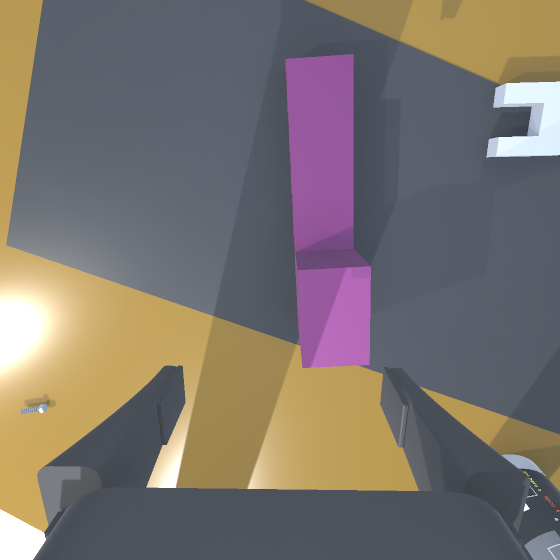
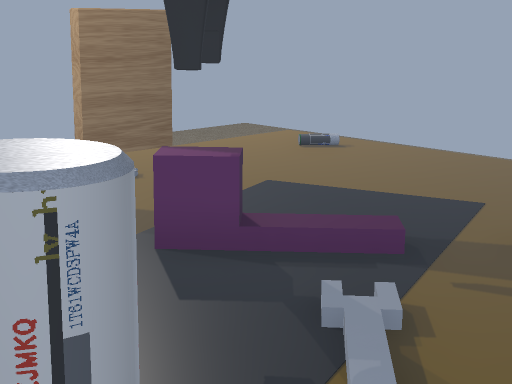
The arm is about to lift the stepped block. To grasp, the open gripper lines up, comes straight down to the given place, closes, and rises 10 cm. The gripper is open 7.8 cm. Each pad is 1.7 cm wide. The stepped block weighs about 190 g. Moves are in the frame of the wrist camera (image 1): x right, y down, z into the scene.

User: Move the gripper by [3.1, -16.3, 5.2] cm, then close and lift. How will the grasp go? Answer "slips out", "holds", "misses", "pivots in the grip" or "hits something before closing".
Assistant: misses
